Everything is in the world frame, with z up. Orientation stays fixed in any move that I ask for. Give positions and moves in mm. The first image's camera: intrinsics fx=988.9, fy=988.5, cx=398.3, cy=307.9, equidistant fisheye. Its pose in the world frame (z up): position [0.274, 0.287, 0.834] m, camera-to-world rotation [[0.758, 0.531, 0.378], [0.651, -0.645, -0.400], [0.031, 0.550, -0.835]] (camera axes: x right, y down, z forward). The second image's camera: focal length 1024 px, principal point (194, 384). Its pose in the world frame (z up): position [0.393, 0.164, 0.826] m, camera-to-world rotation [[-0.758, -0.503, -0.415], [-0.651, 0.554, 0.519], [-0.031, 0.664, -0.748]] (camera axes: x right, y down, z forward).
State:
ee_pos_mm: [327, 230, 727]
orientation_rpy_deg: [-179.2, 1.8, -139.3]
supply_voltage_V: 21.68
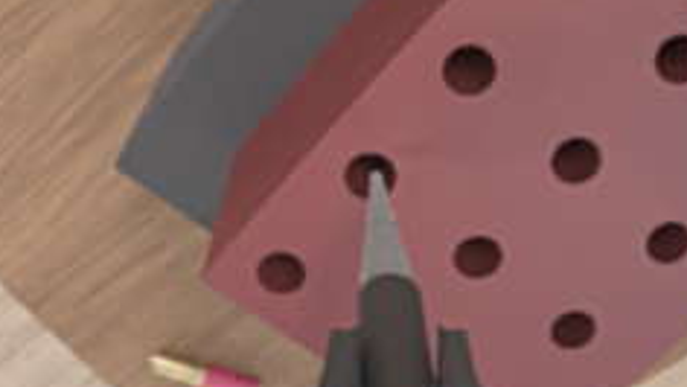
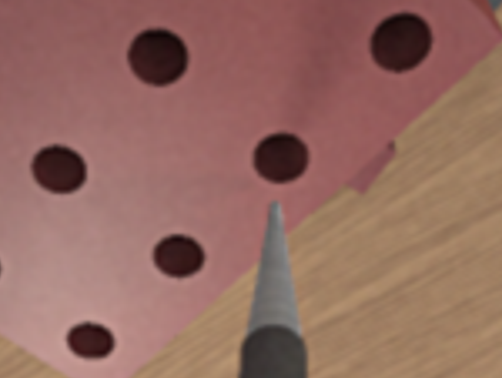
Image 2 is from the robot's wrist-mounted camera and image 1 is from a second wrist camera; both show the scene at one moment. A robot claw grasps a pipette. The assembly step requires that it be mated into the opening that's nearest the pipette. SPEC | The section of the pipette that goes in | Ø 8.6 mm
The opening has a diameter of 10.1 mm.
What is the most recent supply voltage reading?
21.68 V
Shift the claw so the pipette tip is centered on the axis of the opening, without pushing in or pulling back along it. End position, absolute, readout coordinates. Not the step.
[329, 226, 727]
